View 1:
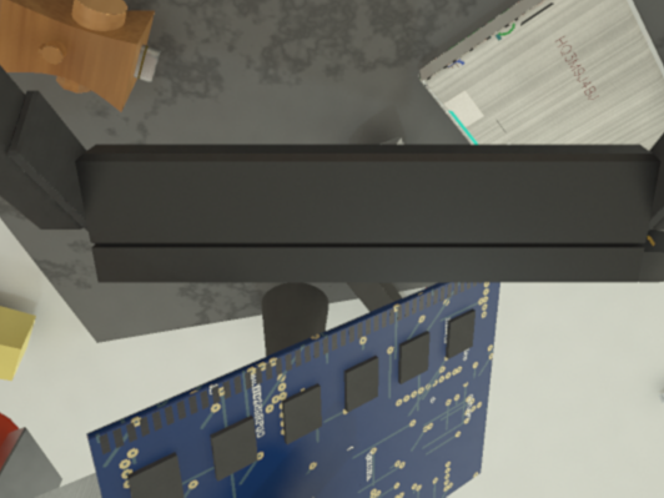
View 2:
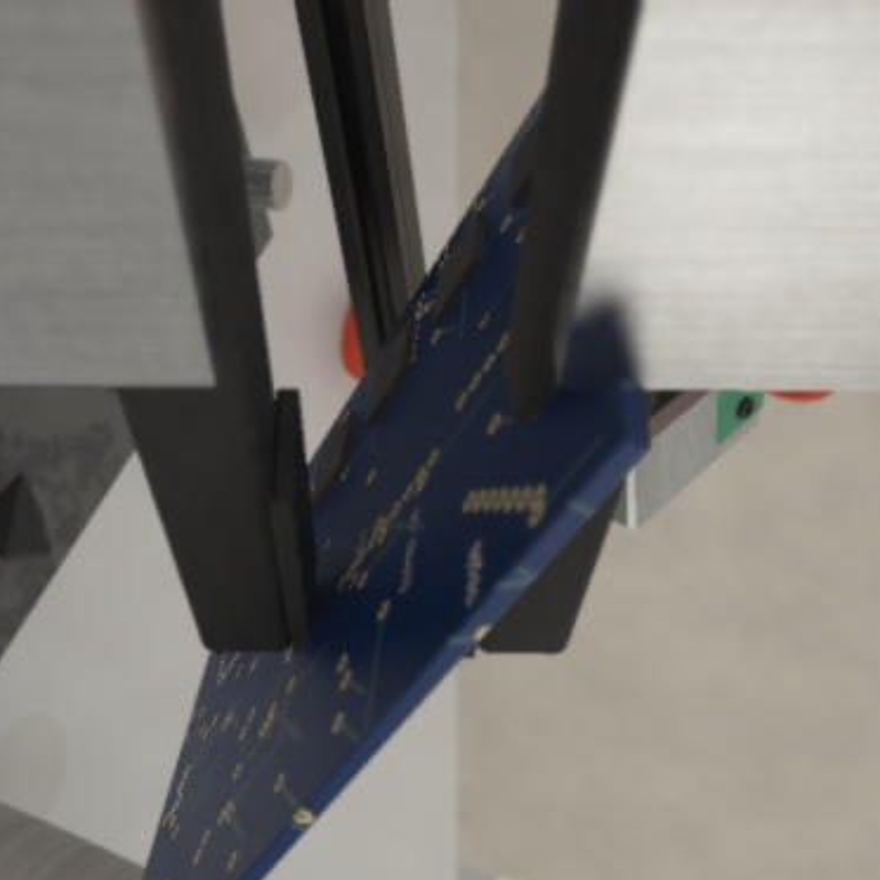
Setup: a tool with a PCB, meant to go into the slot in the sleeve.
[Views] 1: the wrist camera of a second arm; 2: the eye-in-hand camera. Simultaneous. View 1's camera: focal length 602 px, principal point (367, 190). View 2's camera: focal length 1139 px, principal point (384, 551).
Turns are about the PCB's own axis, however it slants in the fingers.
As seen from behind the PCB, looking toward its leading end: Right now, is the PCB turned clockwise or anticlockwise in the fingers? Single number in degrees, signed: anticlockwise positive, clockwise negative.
-28

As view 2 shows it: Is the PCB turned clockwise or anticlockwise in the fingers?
clockwise

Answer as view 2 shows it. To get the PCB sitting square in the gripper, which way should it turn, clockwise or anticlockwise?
anticlockwise
